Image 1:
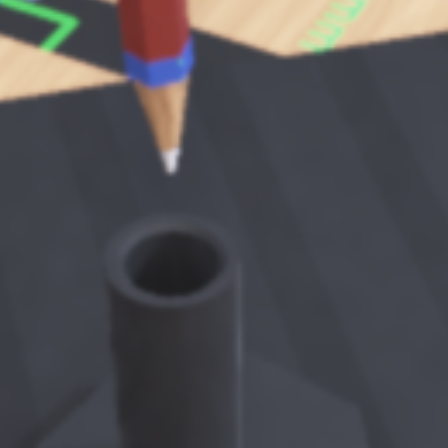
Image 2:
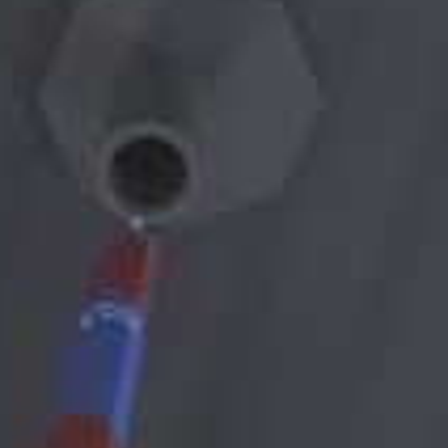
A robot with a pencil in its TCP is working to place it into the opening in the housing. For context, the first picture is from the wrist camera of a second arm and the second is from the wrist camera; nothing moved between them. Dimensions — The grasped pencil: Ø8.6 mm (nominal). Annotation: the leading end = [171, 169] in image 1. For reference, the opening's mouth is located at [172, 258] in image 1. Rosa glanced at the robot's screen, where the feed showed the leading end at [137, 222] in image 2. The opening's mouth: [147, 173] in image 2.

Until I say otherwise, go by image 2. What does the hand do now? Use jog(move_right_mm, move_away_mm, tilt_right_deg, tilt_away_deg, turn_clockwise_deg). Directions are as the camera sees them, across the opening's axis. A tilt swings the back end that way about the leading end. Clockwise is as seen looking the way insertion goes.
jog(0.7, -2.8, 2, 3, 0)
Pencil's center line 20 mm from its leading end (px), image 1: [156, 41]
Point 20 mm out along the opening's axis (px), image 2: [143, 210]
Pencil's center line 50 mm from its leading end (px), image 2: [111, 327]
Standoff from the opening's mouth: 18.8 mm
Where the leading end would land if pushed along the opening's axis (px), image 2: [141, 187]
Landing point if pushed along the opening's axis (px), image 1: [175, 272]
